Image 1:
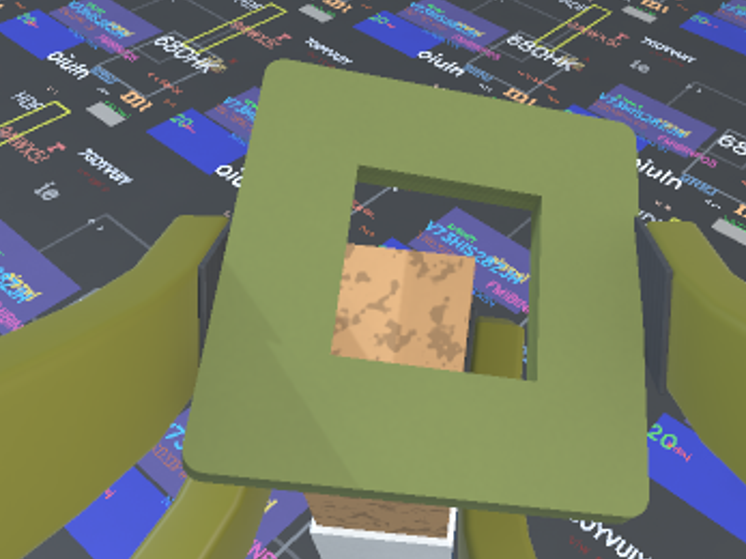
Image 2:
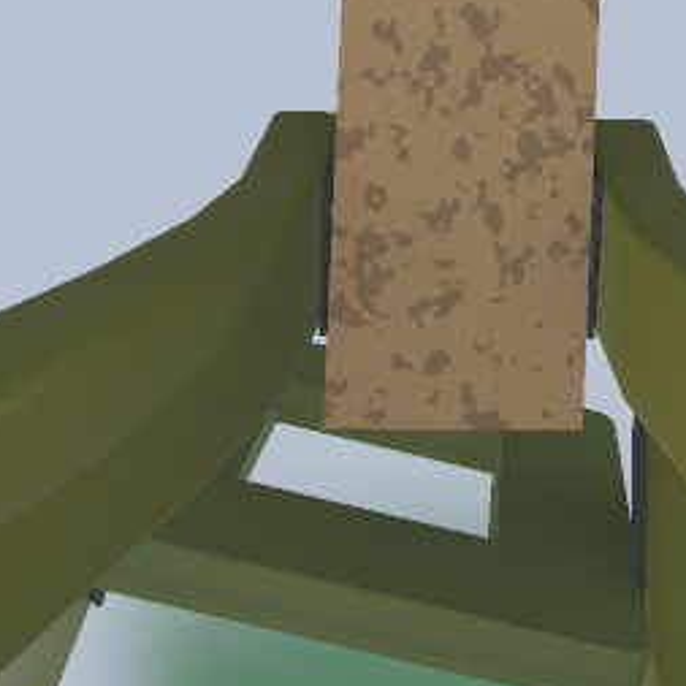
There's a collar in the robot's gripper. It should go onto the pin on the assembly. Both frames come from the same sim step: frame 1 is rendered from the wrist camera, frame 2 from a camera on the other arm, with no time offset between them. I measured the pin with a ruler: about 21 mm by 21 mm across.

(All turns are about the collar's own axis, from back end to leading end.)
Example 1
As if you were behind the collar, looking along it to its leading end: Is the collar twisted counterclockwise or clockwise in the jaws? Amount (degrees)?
Clockwise, 3°
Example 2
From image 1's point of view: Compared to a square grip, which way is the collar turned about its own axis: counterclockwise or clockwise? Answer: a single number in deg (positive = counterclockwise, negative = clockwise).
-3
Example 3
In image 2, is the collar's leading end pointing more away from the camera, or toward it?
Toward
